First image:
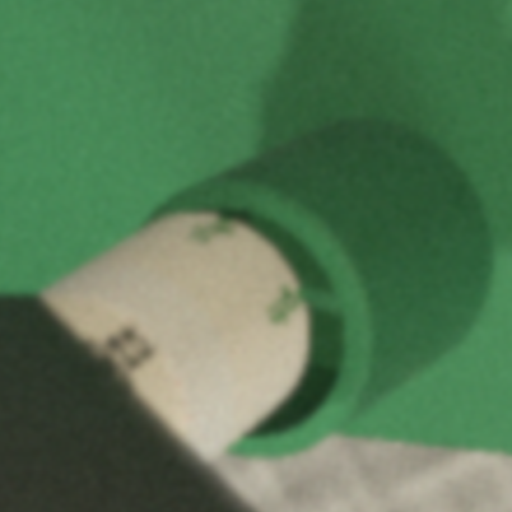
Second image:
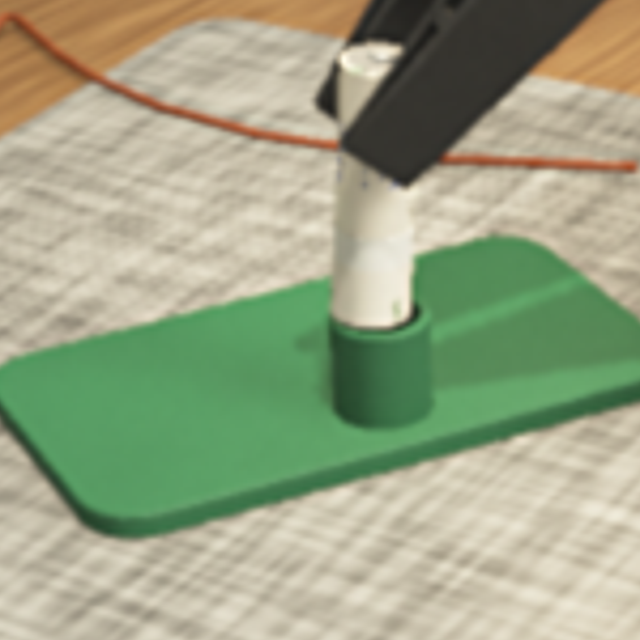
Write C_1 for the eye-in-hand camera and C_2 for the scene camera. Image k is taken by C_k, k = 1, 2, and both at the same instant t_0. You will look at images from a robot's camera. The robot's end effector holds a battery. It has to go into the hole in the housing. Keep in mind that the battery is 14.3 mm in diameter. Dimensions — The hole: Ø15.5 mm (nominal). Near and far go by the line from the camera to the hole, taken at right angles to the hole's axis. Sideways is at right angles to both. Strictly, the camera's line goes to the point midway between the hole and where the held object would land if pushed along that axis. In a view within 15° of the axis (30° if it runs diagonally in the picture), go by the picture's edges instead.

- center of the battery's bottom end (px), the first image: (208, 319)
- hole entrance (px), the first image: (238, 325)
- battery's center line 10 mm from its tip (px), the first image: (139, 368)
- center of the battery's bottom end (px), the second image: (369, 311)
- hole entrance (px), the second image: (379, 313)
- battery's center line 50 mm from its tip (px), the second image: (381, 58)
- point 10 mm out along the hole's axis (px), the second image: (376, 265)
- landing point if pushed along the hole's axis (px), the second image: (369, 314)
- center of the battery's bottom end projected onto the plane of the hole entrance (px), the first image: (214, 316)

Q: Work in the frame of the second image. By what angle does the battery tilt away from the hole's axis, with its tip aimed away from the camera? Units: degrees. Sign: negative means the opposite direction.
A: -1

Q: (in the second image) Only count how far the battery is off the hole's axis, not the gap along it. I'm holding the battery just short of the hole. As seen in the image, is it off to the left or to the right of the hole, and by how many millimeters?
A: To the left, 2 mm

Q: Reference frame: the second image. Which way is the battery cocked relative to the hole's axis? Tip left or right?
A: left

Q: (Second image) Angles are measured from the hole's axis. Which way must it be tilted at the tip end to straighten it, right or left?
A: right
